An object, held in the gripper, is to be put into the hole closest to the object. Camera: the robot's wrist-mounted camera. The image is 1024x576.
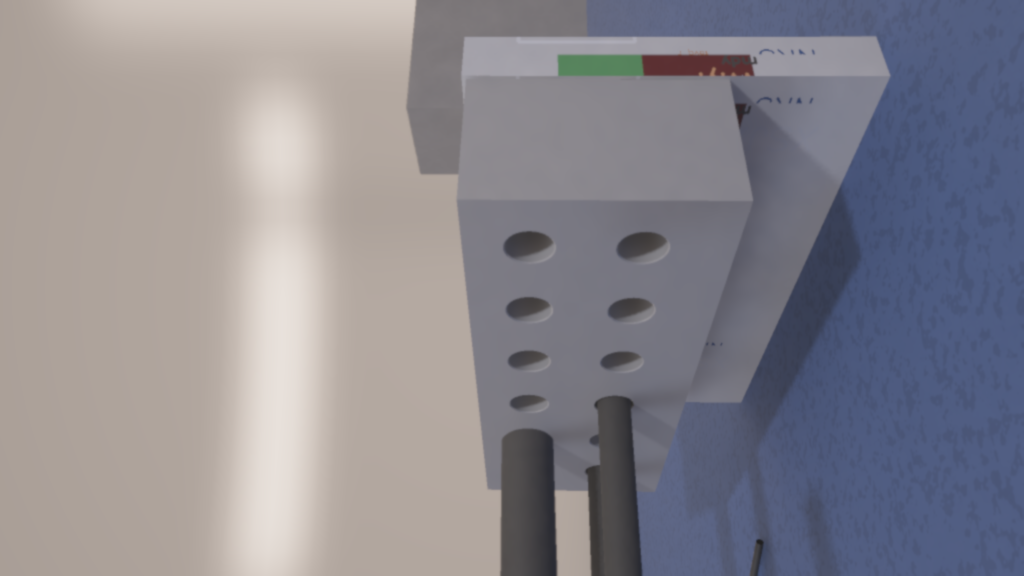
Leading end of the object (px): (527, 438)
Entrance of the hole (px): (529, 247)
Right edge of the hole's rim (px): (554, 248)
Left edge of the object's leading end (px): (501, 439)
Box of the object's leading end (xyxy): [501, 427, 553, 450]
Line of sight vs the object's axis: 64°
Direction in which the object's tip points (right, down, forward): [0.00, -0.81, 0.59]

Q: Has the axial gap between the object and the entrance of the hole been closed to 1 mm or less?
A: No
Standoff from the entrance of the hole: 35.5 mm
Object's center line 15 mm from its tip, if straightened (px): (526, 541)
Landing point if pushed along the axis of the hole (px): (529, 246)

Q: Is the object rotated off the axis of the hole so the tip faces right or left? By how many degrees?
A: Left, 1°
